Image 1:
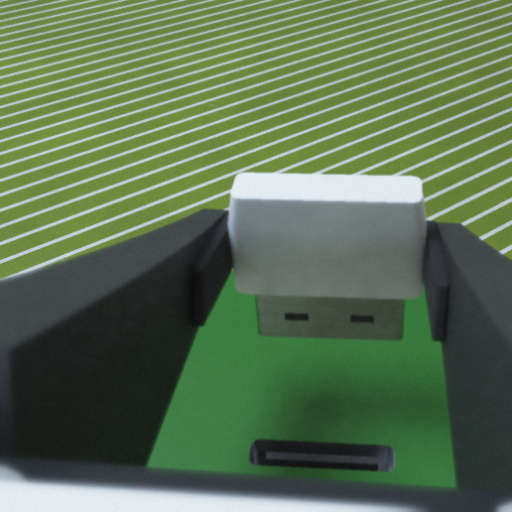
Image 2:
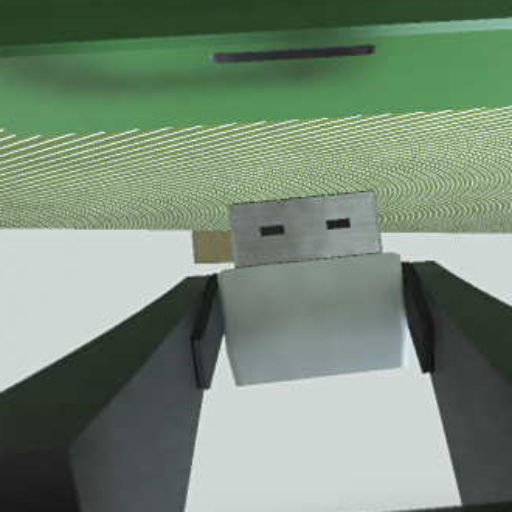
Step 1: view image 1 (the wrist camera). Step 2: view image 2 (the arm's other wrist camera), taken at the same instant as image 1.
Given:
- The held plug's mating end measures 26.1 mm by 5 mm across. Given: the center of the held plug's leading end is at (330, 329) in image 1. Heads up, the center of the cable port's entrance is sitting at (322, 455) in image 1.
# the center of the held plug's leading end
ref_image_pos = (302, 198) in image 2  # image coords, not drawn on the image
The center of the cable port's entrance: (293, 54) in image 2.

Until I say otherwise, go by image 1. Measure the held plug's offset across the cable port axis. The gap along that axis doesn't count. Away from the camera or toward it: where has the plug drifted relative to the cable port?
Away from it
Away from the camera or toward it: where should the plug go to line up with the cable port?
Toward it
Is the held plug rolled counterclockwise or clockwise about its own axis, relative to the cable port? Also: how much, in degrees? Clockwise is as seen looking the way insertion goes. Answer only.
1° clockwise
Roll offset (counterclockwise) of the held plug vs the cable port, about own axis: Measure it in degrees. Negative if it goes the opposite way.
-1
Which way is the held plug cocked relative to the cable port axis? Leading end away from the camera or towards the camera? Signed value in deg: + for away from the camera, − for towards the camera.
1
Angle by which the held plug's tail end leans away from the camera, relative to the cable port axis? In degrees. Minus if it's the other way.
-1
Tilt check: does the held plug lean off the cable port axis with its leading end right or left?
right
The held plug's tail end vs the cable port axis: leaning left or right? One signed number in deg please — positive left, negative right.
2
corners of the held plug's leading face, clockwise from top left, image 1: (261, 317), (403, 321), (403, 342), (257, 337)
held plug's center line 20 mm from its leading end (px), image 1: (328, 243)
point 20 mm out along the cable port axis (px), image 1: (322, 380)
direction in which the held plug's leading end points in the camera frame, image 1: [0.01, 0.84, 0.55]
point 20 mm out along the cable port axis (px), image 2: (303, 176)
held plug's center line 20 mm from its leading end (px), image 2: (314, 310)
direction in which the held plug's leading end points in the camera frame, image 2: [-0.11, -0.99, -0.03]
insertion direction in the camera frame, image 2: [-0.08, -1.00, -0.04]
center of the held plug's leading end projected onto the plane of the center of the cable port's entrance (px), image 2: (292, 70)
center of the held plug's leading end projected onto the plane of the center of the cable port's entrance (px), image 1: (329, 412)
